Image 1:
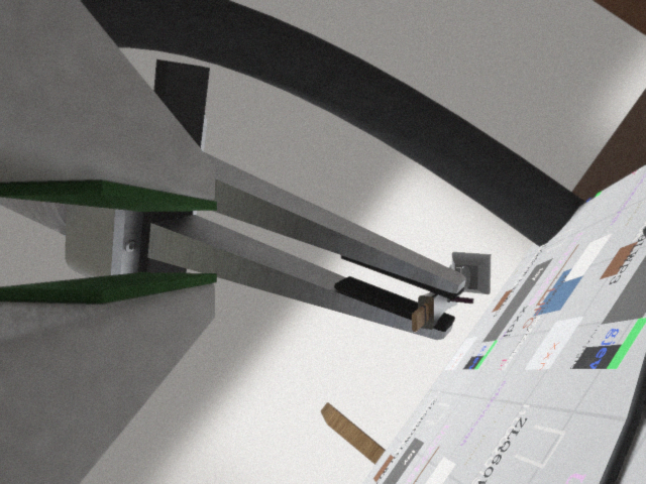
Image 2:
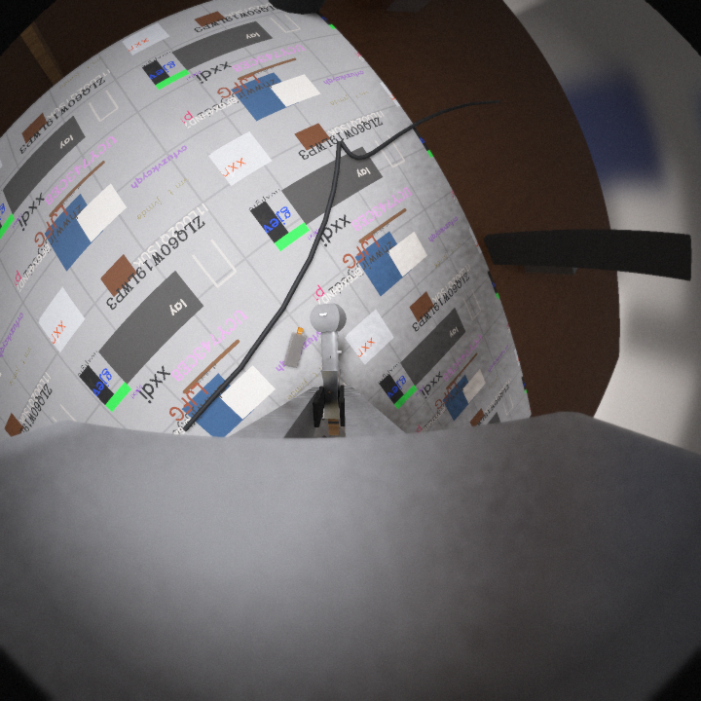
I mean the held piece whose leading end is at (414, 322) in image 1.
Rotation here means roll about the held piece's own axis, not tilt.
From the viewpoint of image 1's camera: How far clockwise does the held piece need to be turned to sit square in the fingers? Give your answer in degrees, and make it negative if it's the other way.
15
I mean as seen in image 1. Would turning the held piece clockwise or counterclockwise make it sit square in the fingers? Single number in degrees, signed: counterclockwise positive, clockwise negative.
-15
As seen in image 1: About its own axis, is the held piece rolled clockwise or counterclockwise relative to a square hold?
counterclockwise
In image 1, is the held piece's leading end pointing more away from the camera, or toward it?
toward
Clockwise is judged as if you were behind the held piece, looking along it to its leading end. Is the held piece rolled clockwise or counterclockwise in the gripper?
clockwise
